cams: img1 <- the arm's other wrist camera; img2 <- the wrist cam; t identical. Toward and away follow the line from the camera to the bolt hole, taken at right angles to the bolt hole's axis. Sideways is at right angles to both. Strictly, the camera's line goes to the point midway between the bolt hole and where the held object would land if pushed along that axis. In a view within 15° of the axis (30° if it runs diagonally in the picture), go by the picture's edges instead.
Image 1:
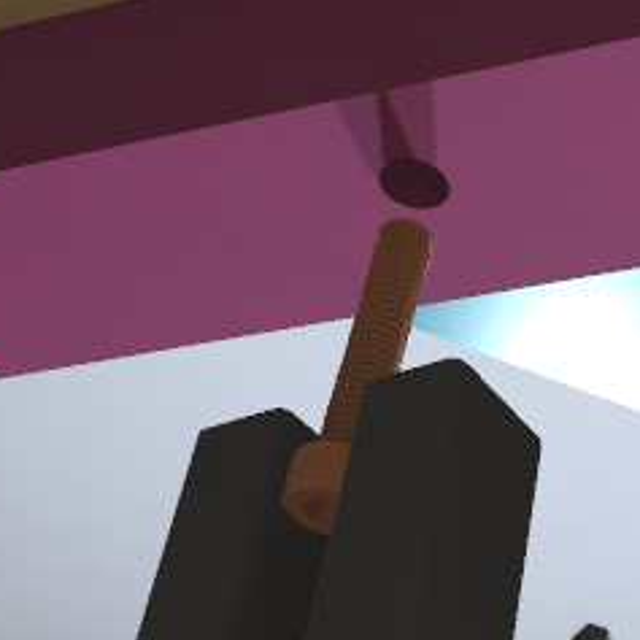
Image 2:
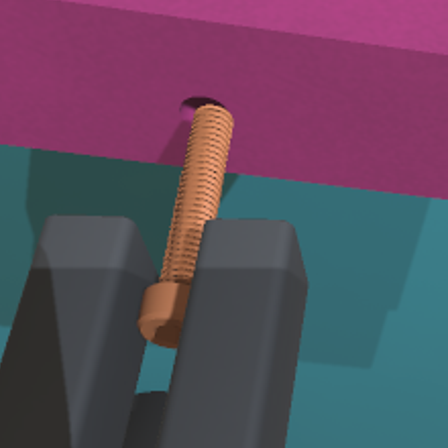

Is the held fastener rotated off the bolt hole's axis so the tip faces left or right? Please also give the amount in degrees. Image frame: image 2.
left, 1.9°

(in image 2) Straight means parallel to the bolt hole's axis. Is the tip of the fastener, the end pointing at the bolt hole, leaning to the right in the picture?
No

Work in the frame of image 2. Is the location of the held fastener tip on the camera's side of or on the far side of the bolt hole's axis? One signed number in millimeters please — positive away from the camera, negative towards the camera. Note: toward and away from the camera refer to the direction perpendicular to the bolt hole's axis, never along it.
-3

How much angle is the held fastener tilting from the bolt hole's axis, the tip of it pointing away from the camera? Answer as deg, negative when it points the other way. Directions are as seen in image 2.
-3.0

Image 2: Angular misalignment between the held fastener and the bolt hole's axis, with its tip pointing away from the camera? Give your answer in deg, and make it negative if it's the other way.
-3.0

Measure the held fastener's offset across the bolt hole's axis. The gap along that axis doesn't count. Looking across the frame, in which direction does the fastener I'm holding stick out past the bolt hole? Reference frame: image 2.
To the right.

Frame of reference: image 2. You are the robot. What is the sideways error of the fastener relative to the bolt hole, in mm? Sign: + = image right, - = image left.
+1 mm
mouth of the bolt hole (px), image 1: (414, 184)
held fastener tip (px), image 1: (407, 236)
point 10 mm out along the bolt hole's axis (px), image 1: (392, 288)
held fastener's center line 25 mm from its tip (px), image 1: (330, 510)
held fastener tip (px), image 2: (213, 117)
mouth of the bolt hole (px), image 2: (205, 114)
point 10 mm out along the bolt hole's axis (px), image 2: (187, 188)
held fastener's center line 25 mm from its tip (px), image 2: (172, 332)
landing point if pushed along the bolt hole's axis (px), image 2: (218, 99)
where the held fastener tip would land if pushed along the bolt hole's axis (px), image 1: (412, 210)

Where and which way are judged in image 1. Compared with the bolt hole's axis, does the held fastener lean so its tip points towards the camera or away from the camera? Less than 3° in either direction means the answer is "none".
none

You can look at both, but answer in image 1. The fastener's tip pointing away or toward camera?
away
